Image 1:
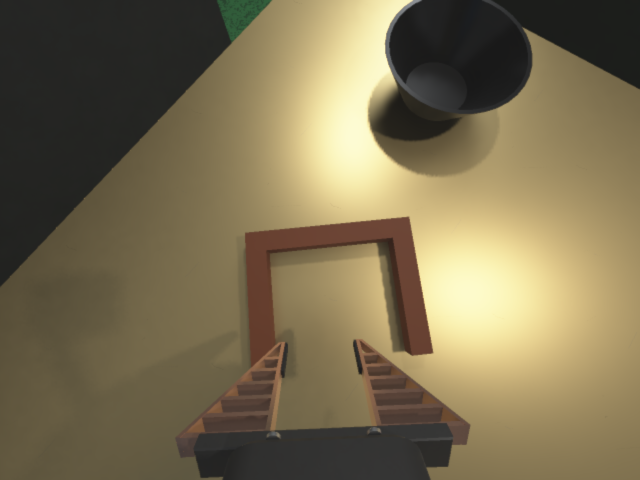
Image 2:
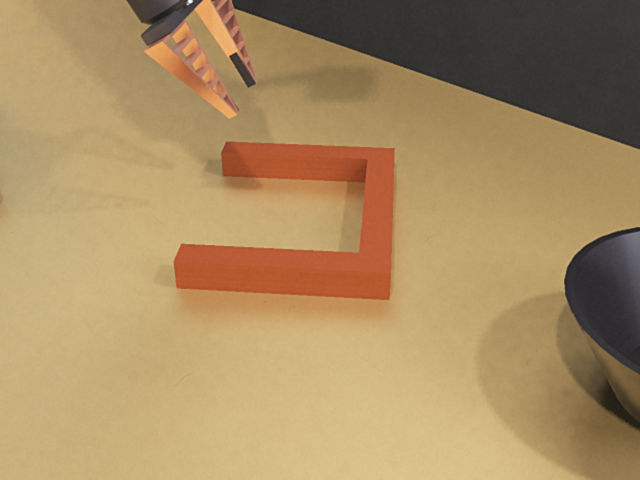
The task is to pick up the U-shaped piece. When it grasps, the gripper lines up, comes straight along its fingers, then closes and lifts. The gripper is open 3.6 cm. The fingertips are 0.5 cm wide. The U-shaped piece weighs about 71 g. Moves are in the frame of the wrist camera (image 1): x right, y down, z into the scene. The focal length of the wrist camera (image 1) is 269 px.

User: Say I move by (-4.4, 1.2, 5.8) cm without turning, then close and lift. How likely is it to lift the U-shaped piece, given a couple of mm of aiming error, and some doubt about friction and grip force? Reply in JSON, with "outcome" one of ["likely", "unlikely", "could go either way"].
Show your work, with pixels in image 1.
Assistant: Open fingertips: (239, 331) and (286, 329)
Their height above the table: 0.7 cm
Way in: clear.
The fingers overlap it by 1.2 cm from their tips.
Width at the pads: 1.6 cm
Once gripped, the pads press on it head-on.
Weight: about 71 g
Center of mass: (332, 272)
The pads can hold that.
Answer: {"outcome": "likely"}
